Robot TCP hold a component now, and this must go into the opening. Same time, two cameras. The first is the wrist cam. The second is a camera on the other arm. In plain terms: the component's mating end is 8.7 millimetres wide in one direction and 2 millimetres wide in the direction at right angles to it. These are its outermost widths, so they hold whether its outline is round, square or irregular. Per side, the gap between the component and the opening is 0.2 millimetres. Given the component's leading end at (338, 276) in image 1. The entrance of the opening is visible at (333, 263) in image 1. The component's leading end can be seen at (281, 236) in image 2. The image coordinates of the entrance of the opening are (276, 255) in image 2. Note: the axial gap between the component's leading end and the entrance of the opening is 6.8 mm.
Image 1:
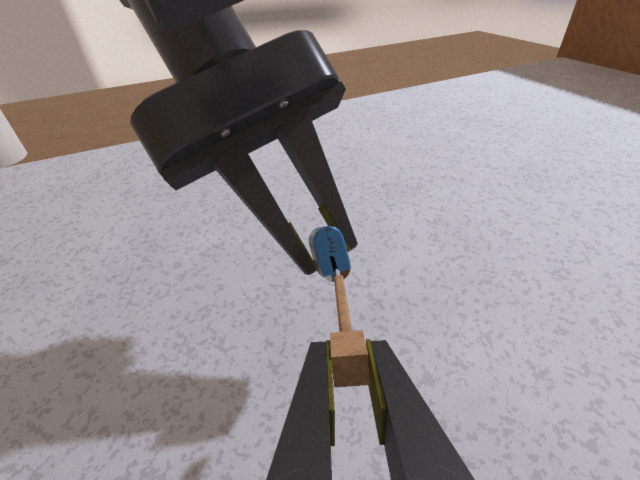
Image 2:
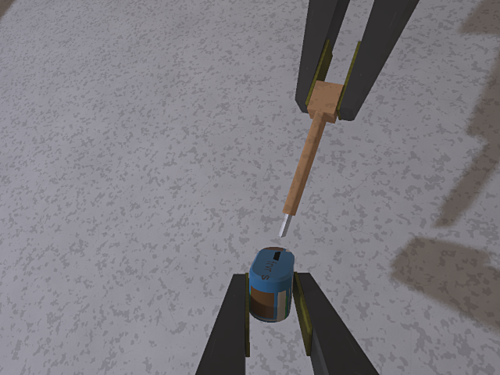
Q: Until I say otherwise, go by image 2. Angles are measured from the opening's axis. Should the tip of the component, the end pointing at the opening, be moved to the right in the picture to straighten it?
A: Yes

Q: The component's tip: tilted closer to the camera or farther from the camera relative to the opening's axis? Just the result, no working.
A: Closer

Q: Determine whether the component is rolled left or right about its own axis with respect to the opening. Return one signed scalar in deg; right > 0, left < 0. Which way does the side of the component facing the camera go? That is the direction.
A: -9

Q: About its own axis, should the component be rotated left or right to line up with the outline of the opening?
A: Right

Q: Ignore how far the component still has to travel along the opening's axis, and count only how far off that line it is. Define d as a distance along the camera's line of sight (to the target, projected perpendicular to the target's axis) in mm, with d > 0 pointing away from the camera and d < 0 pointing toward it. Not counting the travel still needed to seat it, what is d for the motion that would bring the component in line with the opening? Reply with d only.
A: -5.6

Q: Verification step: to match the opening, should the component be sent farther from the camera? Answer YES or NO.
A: NO
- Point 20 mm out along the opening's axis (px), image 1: (343, 267)
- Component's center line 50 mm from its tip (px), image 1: (345, 335)
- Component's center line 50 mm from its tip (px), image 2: (317, 129)
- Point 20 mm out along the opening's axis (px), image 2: (278, 210)
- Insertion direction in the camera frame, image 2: [-0.01, 0.98, 0.20]
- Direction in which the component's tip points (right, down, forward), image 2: [-0.32, 0.95, -0.01]
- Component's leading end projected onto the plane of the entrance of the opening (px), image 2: (280, 250)
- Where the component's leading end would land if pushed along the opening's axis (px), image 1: (334, 274)

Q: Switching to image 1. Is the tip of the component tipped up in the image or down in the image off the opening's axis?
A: Up

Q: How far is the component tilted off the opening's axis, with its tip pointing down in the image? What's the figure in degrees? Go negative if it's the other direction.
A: -19

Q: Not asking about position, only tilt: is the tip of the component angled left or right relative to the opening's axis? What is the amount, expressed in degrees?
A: Right, 10 deg
